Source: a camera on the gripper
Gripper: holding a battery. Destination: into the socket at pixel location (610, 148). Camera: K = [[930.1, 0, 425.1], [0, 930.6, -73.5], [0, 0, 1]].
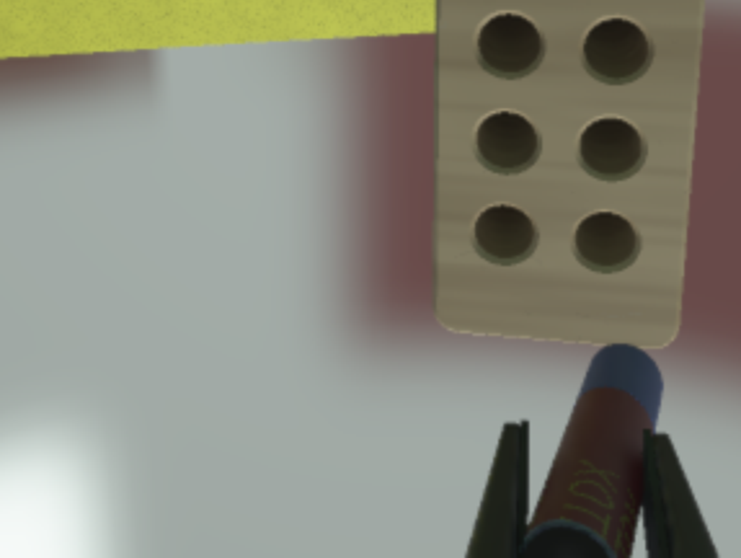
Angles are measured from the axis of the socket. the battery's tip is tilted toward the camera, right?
no

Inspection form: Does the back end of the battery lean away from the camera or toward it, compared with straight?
The back end leans 16° toward the camera.

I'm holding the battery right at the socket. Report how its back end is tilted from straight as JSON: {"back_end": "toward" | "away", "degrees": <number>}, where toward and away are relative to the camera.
{"back_end": "toward", "degrees": 16}

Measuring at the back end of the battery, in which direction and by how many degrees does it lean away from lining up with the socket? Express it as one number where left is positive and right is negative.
+10°

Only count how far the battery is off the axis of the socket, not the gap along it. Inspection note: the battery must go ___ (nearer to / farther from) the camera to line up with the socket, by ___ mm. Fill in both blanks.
Nearer to, 17 mm

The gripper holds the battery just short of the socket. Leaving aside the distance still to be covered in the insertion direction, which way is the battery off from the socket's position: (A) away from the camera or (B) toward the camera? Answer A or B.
A

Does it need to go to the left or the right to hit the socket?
right

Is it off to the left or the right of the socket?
left

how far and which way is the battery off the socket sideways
2 mm left
